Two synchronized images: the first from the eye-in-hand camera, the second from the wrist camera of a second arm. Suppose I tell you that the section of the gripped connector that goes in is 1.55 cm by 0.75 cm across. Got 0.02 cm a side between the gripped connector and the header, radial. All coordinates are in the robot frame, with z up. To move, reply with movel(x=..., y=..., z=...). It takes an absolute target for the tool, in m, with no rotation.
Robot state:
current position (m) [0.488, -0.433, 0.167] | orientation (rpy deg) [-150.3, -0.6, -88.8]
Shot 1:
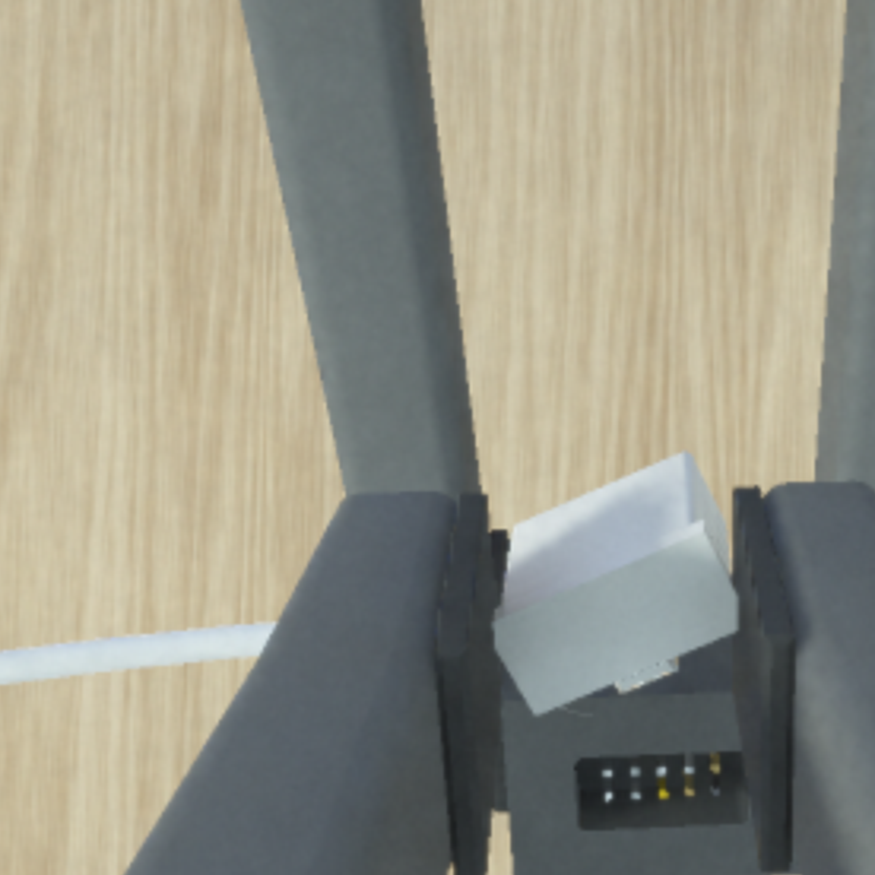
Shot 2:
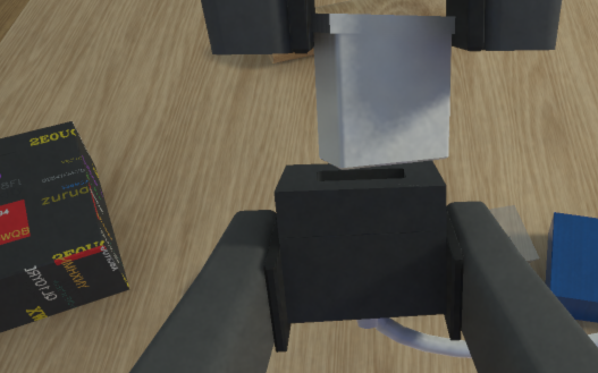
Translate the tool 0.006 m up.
movel(x=0.488, y=-0.433, z=0.173)
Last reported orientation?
[-150.3, -0.6, -88.8]
